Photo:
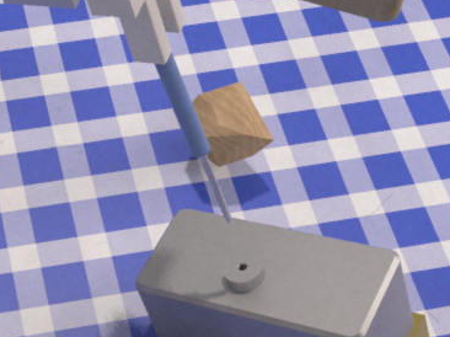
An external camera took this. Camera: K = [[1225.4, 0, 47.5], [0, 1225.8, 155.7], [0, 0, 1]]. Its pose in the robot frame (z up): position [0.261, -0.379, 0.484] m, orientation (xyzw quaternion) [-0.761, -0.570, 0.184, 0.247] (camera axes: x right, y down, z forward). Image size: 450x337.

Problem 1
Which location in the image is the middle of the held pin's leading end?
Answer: (231, 225)
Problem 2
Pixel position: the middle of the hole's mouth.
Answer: (242, 266)
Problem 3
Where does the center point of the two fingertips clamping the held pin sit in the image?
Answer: (160, 41)
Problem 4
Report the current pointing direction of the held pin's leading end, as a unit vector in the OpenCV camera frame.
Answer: [0.38, 0.79, 0.48]
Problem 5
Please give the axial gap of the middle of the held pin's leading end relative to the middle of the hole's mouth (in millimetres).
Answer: 25 mm
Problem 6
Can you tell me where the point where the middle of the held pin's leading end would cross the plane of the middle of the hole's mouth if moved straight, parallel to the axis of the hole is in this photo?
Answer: (245, 267)
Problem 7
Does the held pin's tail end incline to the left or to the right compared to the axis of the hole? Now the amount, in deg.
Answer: Left, 2°
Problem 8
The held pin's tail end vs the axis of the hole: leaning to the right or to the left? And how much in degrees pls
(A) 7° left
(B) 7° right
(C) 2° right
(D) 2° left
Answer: D
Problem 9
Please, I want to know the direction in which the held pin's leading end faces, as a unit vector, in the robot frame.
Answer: [0.45, 0.27, -0.85]
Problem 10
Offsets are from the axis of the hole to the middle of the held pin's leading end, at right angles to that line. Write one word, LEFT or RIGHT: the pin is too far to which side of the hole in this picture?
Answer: RIGHT
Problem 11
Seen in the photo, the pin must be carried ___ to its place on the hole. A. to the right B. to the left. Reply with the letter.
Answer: B
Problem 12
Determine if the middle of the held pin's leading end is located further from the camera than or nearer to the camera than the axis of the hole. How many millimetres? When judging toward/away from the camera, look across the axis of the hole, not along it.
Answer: Nearer, 1 mm
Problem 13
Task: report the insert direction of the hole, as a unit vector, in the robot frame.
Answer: [0.27, 0.26, -0.93]
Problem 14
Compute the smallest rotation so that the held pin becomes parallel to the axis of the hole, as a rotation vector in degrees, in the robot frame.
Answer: [-1, 11, 3]
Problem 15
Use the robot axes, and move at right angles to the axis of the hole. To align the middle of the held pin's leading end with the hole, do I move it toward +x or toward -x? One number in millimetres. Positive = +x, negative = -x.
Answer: -1
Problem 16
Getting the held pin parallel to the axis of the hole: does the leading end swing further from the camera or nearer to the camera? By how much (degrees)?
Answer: Further, 11°
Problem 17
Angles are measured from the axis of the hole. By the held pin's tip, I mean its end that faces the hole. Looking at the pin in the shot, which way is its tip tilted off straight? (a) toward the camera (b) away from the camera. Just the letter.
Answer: a
